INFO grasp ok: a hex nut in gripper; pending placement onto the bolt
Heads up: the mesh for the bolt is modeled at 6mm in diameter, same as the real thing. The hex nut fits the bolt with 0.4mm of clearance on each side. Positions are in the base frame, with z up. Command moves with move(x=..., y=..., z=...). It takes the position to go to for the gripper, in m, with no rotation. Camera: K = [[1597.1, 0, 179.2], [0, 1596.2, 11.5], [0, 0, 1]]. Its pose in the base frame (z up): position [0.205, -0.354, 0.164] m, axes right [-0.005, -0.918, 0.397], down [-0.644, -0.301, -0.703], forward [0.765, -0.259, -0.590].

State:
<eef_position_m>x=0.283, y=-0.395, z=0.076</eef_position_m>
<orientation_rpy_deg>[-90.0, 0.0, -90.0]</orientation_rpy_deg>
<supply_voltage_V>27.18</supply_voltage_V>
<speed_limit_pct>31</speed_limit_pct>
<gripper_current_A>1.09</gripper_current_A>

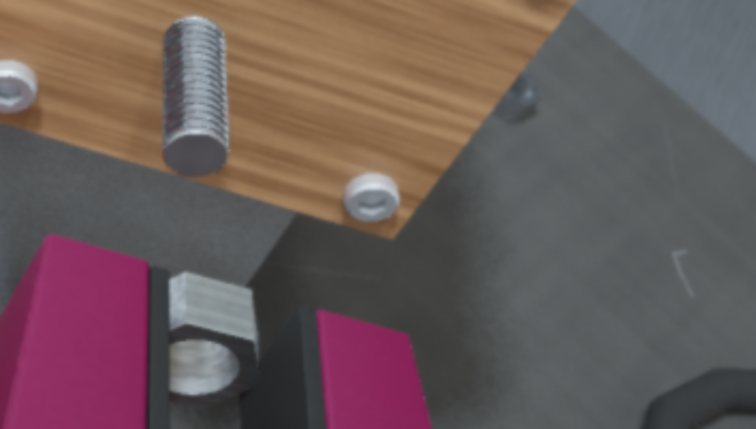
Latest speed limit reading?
31%
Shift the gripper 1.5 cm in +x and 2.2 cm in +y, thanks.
move(x=0.298, y=-0.373, z=0.076)
